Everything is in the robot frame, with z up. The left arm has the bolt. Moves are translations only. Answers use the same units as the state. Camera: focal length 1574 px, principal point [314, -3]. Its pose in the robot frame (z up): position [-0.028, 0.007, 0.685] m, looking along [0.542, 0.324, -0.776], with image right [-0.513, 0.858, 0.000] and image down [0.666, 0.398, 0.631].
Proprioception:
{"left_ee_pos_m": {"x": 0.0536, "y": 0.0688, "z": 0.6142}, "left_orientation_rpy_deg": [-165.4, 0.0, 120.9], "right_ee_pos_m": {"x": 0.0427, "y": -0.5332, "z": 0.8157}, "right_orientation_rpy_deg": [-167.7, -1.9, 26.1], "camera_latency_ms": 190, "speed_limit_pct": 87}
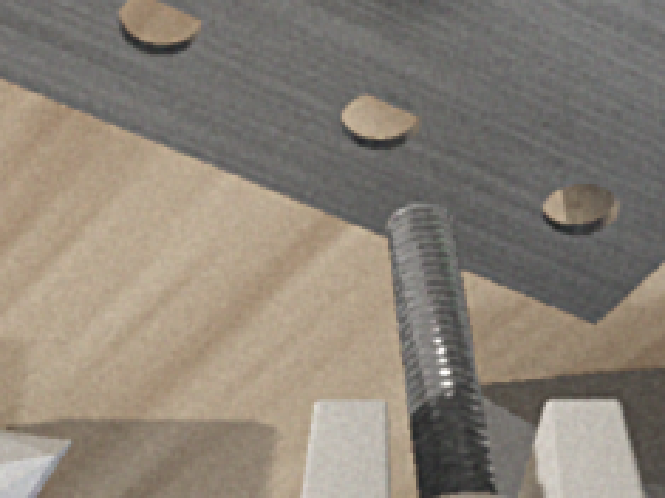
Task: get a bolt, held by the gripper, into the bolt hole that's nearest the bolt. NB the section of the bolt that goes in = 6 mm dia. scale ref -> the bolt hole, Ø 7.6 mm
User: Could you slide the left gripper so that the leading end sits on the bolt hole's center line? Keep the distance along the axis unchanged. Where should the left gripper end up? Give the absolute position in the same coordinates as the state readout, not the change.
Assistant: {"x": 0.0577, "y": 0.0681, "z": 0.6142}
